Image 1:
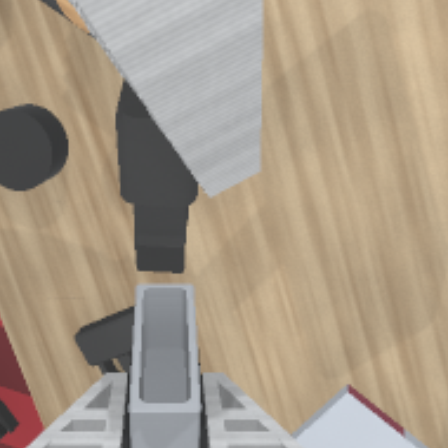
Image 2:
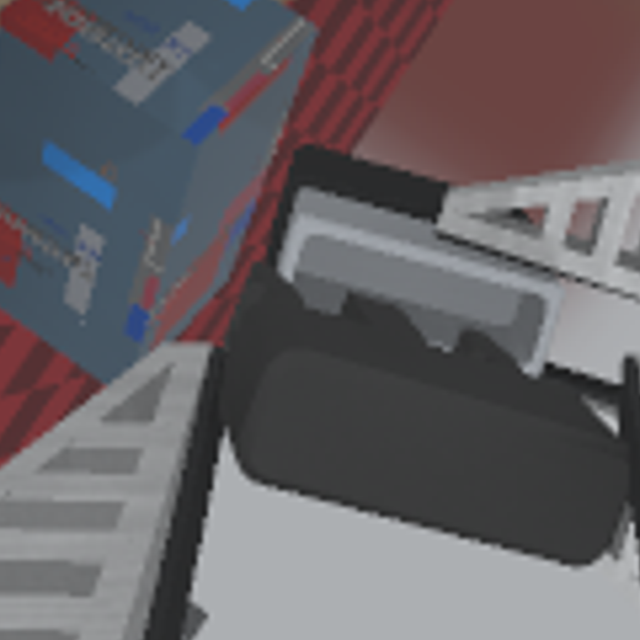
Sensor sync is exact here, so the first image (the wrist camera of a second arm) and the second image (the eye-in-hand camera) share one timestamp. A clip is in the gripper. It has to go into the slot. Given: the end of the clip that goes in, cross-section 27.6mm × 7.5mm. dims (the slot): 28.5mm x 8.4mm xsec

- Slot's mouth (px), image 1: (165, 339)
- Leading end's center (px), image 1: (166, 216)
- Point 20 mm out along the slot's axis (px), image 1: (165, 248)
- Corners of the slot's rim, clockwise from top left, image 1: (143, 287), (186, 287), (191, 403), (138, 403)
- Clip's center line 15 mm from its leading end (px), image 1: (166, 146)
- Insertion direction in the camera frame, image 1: [0.00, 0.84, 0.54]
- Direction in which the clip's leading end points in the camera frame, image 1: [0.00, 0.71, 0.70]
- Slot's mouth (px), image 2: (418, 300)
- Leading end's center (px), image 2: (359, 334)
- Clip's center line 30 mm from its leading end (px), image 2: (444, 461)
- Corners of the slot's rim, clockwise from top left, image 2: (306, 230), (551, 297), (529, 369), (284, 303)
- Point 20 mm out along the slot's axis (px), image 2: (431, 352)
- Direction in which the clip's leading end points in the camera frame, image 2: [-0.26, -0.10, 0.96]
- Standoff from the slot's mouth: 21.4 mm
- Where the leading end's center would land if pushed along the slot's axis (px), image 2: (355, 281)
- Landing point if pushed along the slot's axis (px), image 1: (166, 310)

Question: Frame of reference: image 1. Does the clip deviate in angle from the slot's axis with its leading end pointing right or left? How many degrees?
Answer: 0°

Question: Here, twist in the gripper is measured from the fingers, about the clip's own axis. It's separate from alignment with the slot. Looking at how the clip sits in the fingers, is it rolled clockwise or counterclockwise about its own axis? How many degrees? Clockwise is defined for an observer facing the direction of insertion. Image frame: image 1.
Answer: Clockwise, 20°

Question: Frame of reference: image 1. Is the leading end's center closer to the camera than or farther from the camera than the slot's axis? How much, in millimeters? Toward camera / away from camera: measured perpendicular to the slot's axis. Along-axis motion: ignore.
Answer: Farther, 7.5 mm

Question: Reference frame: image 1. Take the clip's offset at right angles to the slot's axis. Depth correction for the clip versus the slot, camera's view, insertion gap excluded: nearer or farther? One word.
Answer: nearer

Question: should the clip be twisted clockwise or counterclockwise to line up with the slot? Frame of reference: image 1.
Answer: counterclockwise

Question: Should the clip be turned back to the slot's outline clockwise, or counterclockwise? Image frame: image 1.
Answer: counterclockwise

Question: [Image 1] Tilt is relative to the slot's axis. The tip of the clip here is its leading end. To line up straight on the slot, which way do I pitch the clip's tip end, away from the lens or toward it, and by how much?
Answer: Toward the lens, 12°

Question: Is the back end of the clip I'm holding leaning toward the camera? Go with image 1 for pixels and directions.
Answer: Yes.

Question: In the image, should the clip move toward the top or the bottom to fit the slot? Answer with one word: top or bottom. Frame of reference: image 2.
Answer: bottom
